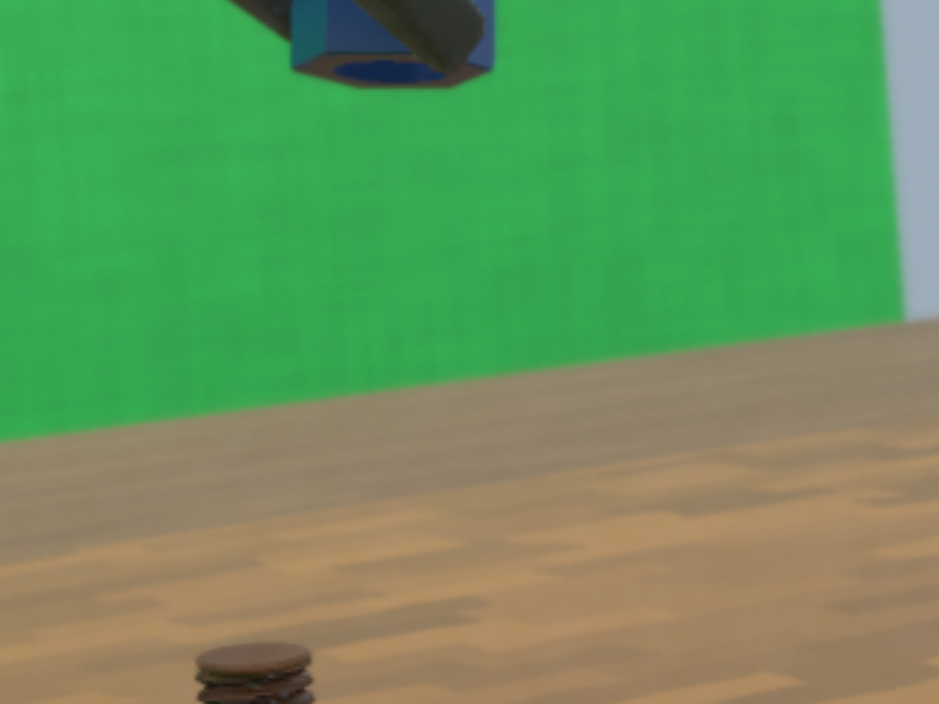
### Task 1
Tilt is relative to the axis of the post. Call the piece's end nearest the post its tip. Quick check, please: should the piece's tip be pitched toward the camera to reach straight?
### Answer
No
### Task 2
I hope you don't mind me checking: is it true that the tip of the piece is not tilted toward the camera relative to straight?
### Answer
No
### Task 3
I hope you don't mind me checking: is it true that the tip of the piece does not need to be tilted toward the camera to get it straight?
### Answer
Yes
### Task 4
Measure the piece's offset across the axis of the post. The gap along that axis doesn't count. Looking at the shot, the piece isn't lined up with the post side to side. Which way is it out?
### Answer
Right
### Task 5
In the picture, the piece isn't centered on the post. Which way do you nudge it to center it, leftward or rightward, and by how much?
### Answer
Leftward, 15 mm
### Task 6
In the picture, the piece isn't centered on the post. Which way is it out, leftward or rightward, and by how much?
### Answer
Rightward, 15 mm
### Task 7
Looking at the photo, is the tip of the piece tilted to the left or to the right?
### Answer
To the left.
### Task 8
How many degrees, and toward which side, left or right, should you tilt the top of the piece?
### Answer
6 degrees, left
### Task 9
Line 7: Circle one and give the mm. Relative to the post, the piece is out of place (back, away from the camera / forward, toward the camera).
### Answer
Back, away from the camera, 23 mm
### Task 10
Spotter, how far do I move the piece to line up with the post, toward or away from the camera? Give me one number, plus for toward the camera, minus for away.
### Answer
+23 mm
